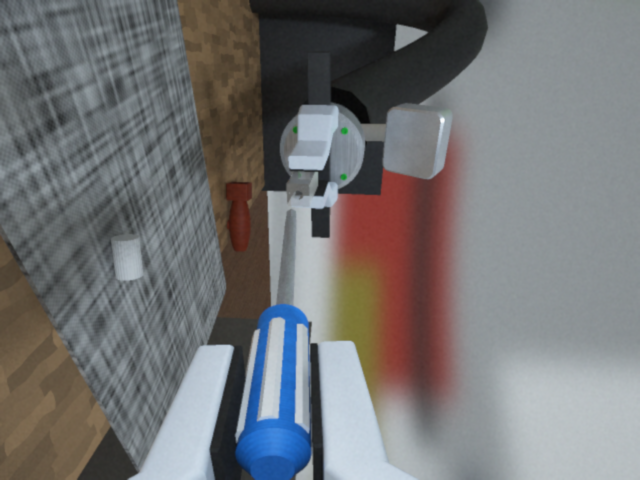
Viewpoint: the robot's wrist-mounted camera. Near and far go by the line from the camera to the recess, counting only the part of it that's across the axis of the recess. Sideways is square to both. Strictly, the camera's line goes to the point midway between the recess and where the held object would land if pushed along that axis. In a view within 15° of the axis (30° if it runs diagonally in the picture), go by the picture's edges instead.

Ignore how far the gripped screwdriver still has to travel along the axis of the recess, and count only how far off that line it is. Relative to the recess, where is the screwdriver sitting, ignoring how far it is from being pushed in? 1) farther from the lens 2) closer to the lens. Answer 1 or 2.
2
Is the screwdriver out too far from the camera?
No
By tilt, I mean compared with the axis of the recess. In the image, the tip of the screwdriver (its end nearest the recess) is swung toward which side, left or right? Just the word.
left
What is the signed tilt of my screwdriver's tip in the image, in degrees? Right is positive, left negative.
-7°
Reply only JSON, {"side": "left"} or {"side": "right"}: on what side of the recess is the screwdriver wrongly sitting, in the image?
{"side": "right"}
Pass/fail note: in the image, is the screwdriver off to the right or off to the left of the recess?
Off to the right
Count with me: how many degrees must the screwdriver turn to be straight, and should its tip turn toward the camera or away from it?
9 degrees, toward the camera.
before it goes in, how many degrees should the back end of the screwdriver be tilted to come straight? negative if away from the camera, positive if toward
-9°
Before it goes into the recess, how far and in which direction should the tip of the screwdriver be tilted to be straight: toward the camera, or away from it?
9° toward the camera
